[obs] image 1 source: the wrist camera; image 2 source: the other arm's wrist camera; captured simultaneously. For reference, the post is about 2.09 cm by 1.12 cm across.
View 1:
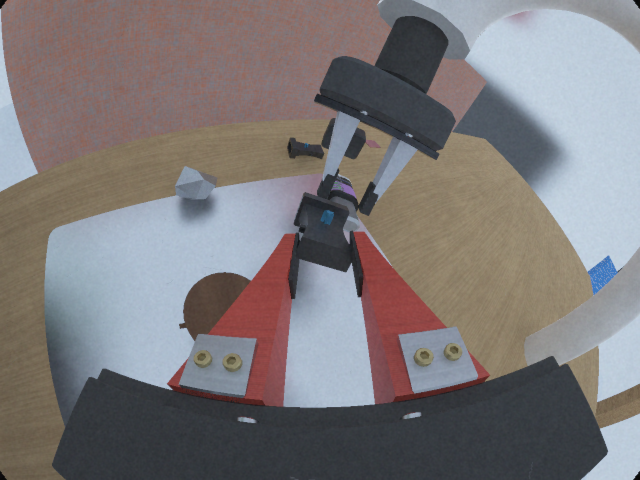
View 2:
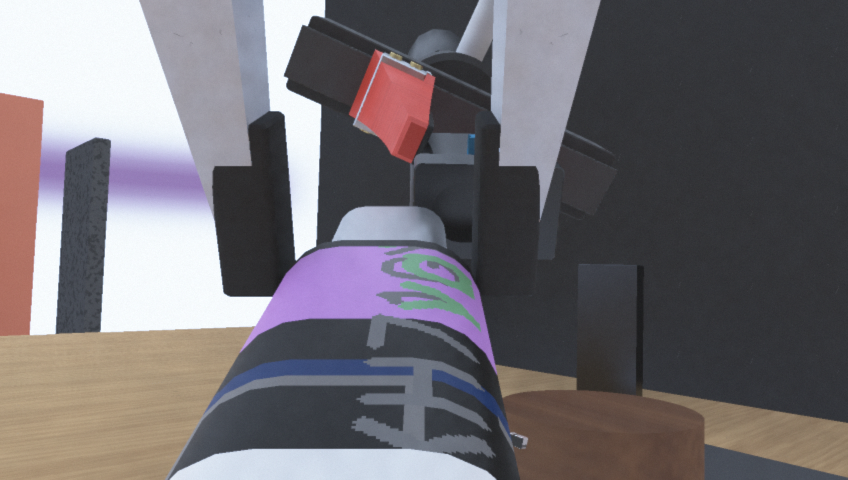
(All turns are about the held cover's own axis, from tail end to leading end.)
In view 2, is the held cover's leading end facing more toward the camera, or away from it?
toward
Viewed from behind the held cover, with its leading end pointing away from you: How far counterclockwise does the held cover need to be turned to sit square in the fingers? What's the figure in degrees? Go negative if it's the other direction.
23
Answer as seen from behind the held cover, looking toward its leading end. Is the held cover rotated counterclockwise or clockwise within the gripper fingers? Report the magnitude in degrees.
23° clockwise
